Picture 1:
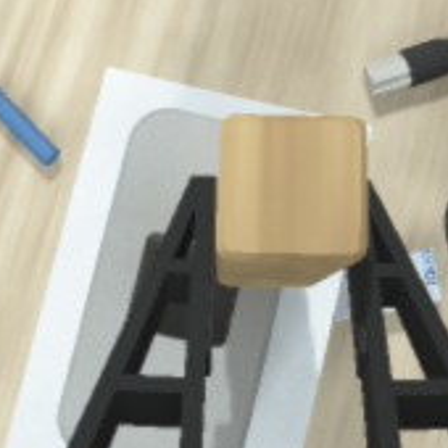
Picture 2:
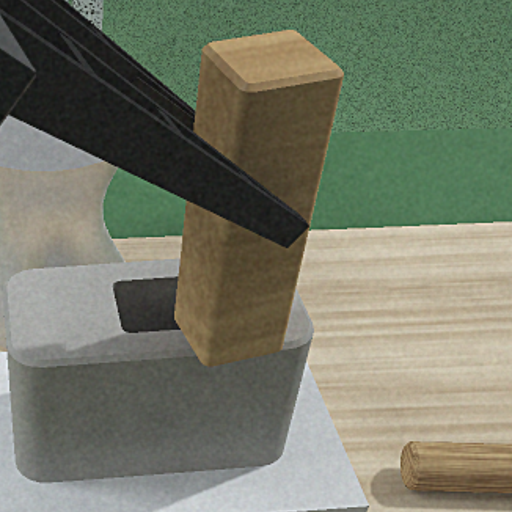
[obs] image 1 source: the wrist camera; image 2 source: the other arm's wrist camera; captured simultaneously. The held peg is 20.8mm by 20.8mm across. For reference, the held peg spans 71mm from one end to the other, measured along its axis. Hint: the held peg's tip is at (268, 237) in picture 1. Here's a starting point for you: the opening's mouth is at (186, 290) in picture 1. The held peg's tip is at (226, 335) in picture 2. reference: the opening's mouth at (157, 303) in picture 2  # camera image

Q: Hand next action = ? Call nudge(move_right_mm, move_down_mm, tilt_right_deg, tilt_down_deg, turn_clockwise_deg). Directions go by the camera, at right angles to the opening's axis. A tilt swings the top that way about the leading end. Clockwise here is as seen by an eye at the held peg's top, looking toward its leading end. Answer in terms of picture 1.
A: nudge(-17.0, 11.0, 0, 0, 11)
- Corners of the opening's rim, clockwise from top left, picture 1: (148, 229), (247, 252), (224, 350), (123, 326)
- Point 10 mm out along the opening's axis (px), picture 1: (184, 287)
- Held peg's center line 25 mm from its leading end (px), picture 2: (240, 251)
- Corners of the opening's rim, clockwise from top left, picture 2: (111, 281), (190, 275), (207, 327), (122, 333)
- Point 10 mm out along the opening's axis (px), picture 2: (160, 272)
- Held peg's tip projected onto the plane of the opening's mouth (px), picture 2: (226, 335)
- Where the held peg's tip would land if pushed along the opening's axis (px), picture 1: (268, 237)
